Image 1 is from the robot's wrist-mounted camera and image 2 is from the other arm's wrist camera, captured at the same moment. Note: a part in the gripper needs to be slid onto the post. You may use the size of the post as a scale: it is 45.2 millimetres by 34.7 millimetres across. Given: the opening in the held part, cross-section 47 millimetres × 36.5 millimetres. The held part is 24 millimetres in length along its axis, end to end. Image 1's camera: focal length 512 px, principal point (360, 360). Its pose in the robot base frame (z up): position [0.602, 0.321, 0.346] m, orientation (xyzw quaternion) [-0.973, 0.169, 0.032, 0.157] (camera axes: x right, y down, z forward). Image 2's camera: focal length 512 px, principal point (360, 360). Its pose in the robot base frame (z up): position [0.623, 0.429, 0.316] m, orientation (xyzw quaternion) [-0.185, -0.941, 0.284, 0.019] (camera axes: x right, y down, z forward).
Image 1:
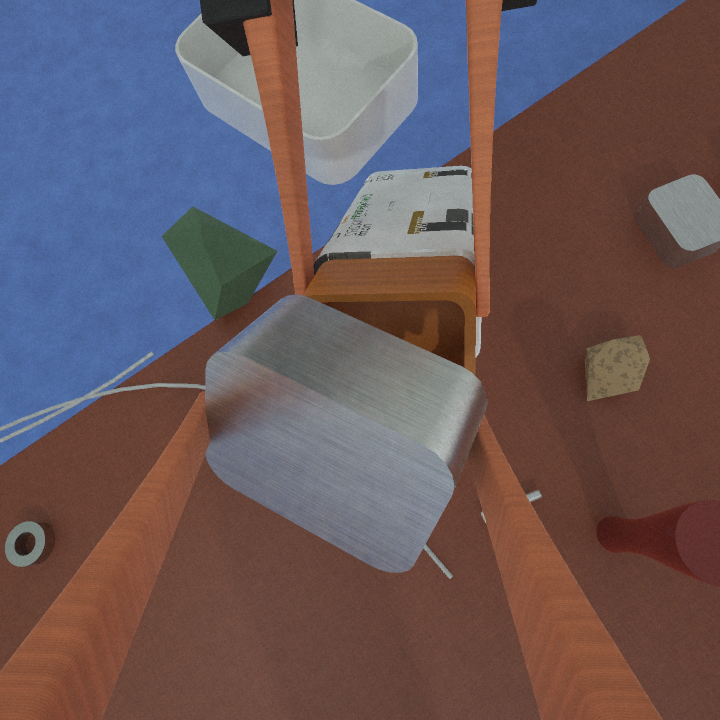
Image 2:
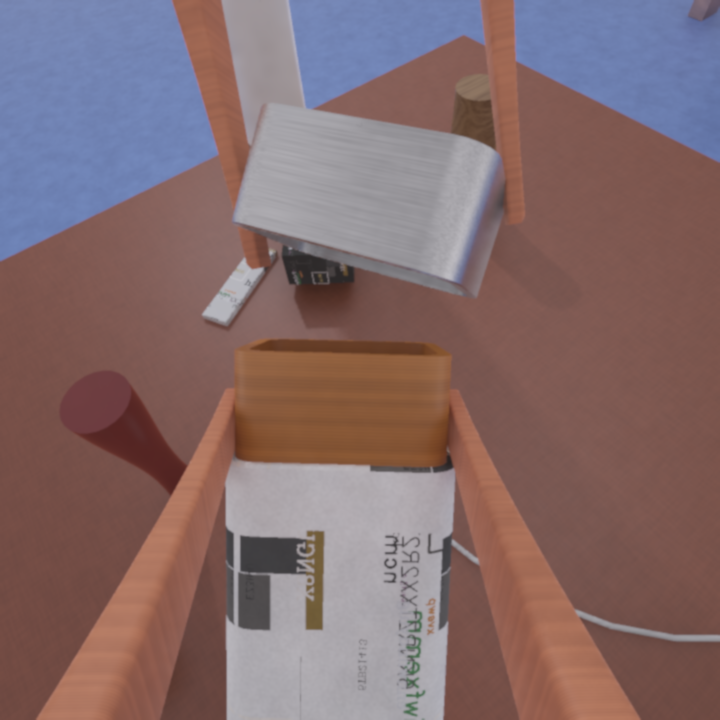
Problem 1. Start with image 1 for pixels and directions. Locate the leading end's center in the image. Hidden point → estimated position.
(363, 398)
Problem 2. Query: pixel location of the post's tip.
(387, 353)
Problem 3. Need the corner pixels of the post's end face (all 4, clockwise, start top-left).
(293, 295), (476, 291), (474, 408), (314, 404)
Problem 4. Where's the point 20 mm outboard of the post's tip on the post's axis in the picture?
(375, 400)
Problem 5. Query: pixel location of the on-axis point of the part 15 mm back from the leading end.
(333, 439)
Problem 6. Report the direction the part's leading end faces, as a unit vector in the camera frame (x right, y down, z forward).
[0.42, -0.53, 0.74]
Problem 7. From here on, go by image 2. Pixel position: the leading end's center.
(360, 263)
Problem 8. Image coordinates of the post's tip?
(345, 346)
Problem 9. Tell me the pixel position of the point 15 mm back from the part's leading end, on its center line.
(379, 198)
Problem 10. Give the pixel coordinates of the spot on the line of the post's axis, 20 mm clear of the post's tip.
(347, 258)
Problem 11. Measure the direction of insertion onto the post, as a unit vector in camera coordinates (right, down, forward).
[-0.03, 0.99, 0.12]
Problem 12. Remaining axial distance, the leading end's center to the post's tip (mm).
19.0 mm
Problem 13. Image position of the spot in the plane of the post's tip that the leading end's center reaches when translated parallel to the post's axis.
(358, 346)
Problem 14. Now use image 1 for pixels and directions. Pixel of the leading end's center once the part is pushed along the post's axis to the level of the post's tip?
(375, 354)
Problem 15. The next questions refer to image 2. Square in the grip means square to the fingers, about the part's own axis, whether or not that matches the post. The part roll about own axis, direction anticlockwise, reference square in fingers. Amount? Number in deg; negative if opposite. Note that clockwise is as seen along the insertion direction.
-9.1
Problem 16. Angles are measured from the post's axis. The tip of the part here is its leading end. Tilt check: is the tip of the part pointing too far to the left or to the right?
left
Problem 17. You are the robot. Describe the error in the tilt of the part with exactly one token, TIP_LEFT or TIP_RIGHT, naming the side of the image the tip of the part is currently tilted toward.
TIP_LEFT
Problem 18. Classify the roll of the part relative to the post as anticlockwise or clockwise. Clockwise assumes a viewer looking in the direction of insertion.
Clockwise
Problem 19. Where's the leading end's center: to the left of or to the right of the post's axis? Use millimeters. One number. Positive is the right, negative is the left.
3.1
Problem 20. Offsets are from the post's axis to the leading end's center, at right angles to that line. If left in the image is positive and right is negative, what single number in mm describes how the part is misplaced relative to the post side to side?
-3.1 mm
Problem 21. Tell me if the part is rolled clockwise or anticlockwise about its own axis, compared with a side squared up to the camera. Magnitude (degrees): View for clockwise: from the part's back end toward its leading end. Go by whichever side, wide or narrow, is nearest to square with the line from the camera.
20.8 degrees clockwise
